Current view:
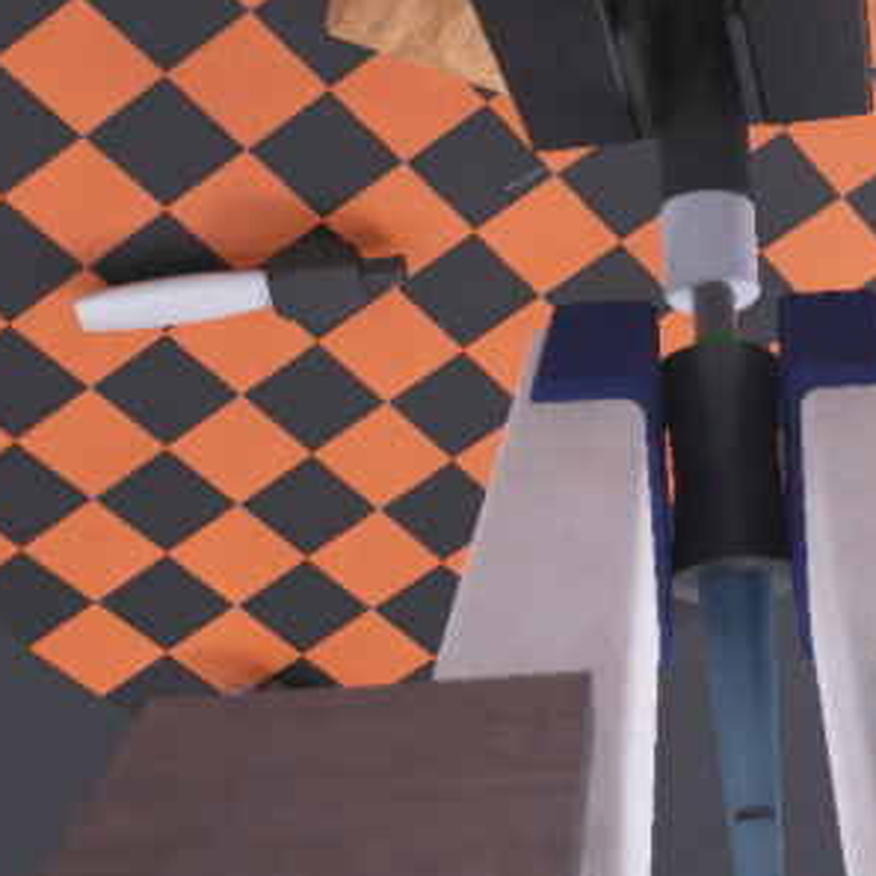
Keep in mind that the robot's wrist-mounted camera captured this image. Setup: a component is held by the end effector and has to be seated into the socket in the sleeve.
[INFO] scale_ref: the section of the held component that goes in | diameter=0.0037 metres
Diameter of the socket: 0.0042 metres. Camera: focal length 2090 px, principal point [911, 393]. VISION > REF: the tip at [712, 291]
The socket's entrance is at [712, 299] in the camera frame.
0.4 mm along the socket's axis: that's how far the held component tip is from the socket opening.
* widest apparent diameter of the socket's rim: 49 px
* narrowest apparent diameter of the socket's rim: 18 px
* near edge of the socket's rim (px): [711, 290]
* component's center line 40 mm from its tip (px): [748, 745]
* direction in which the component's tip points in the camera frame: [-0.11, -0.90, 0.43]
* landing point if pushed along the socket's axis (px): [712, 287]

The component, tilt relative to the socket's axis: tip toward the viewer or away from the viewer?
away

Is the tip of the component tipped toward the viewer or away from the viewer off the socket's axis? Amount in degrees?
away, 6.6°

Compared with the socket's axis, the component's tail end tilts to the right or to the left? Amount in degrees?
right, 1.3°

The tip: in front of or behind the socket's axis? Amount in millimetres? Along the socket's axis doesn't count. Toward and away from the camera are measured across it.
in front, 3 mm

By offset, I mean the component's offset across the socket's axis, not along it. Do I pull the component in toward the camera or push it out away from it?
Push it out away from the camera, 3 mm.
